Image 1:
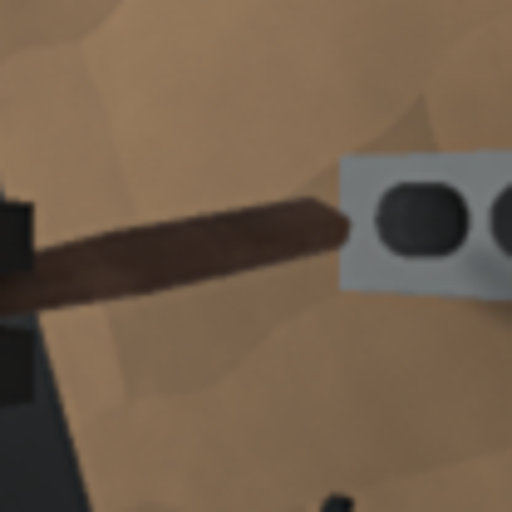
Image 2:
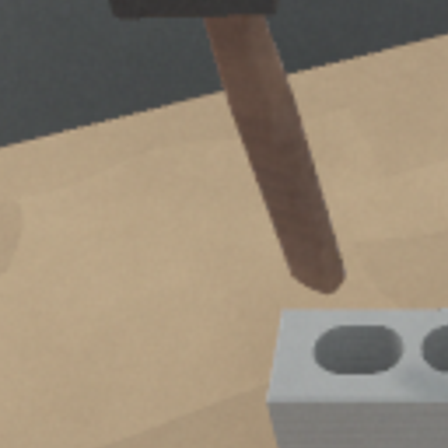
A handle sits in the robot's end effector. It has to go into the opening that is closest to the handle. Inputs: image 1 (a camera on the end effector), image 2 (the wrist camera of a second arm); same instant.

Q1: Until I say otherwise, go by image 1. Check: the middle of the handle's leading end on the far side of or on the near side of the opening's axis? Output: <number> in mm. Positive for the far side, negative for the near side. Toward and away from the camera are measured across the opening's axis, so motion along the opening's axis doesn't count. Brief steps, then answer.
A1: Image 1: leading end at [335, 220], opening at [421, 220]
Image 2: leading end at [321, 284], opening at [358, 349]
Let g be the gap along the axis, d the offset away from image 1's camera, and s the offset downward in image 1
s ≈ -0.2 mm
In image 1 it looks 15.1 mm out along the axis: 0.49 g + 0.87 d = 15.1
In image 2 it looks 14.3 mm out along the axis: 0.66 g + 0.11 d - 0.74 s = 14.3
Solving: g = 20.5 mm, d = 5.8 mm
Answer: +5.8

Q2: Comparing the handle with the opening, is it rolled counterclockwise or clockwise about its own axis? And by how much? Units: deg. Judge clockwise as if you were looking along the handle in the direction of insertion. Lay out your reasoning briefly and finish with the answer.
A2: Across its leading end, its midline runs from [331, 230] to [338, 210]
Matched to the opening, that would run from [335, 232] to [334, 209]
So it's rolled about 28° clockwise
Answer: Clockwise, 28 deg

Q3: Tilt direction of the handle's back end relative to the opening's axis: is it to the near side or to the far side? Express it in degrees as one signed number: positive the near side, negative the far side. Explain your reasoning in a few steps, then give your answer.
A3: Leading end at [335, 220]
50 mm back along its center line: [125, 263]
If it were straight, that would be at [142, 223]
The difference has a component of 20.3 px to the far side
At about 4.87 px/mm, that's 20.3 / 4.87 = 4.2 mm
Its back end leans asin(4.2 / 50) = 5° that way, so its leading end points to the near side
Answer: -5
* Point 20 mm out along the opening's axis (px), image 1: [364, 221]
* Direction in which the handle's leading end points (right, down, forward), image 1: [0.72, -0.12, 0.68]
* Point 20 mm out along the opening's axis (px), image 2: [350, 285]
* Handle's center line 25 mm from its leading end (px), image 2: [294, 201]
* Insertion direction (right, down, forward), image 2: [0.04, 0.69, 0.72]
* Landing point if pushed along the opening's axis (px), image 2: [332, 349]
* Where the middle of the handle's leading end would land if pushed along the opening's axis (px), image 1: [393, 219]

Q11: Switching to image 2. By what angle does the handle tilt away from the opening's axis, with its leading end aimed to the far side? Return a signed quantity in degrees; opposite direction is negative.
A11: +6
